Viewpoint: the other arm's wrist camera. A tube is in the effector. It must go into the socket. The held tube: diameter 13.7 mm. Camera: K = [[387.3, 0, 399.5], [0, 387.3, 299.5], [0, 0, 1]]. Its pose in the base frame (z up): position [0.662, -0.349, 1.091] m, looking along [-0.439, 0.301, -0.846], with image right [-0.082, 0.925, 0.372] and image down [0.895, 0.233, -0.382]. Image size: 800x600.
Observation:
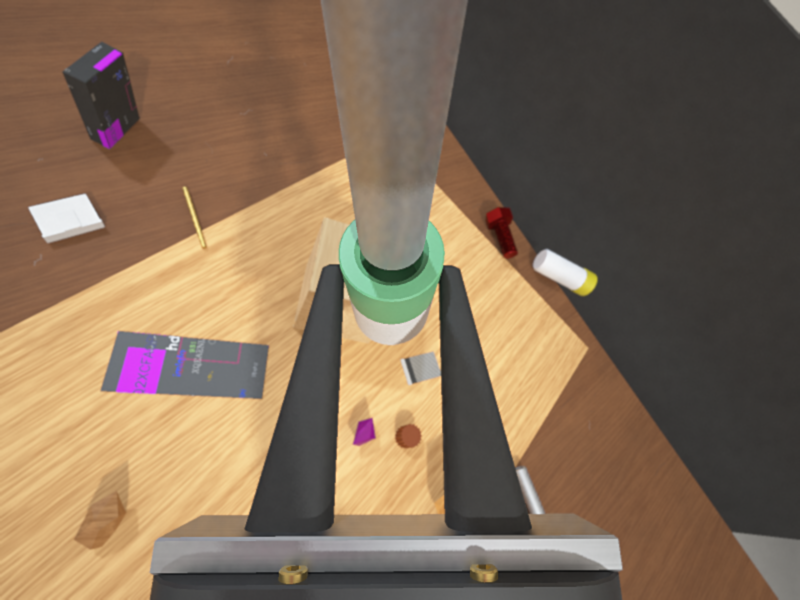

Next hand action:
It's lined up and straight, so slide it straight in.
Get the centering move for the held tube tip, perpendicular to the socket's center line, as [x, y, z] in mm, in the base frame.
[0.1, 0.0, 0.0]
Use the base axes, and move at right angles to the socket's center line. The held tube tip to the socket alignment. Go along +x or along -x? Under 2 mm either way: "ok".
ok
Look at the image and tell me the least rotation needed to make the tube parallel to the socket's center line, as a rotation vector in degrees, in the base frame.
[0, 0, 0]
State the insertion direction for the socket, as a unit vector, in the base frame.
[-0.11, 0.34, -0.93]
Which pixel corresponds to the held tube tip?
x=391, y=240
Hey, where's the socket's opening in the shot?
x=391, y=250
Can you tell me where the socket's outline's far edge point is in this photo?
x=391, y=222
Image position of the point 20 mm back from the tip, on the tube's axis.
x=392, y=178
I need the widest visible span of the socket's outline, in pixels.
64
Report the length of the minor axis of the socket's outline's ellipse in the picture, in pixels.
57
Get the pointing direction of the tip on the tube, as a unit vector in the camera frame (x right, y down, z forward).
[-0.02, 0.34, 0.94]
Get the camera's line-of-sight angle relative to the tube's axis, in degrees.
29
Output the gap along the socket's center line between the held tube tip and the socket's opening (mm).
4.7
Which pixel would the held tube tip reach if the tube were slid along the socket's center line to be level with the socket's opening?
x=391, y=250
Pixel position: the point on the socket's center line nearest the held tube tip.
x=391, y=240
